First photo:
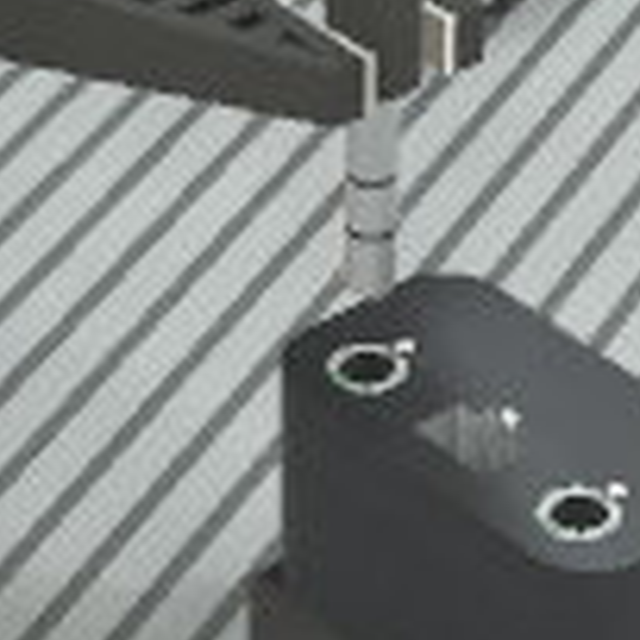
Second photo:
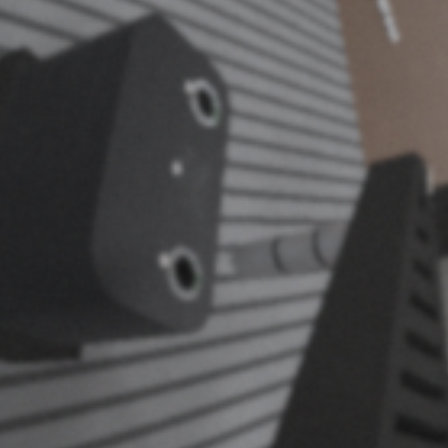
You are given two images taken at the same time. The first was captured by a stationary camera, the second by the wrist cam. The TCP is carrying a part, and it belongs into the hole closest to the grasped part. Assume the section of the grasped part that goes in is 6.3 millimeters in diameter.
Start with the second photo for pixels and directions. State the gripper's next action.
It's lined up and straight, so slide it straight in.
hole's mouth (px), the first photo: (367, 368)
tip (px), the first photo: (369, 288)
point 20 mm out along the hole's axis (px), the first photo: (369, 232)
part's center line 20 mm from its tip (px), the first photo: (372, 148)
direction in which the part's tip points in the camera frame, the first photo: [-0.06, 0.81, 0.58]
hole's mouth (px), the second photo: (184, 273)
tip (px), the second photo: (238, 262)
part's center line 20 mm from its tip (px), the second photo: (340, 242)
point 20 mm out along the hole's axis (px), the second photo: (278, 256)
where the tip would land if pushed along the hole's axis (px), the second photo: (184, 272)
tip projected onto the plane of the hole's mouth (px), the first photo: (369, 368)
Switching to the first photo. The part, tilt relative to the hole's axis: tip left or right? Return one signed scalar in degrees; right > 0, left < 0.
0
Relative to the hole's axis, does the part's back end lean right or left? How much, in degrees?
0 degrees
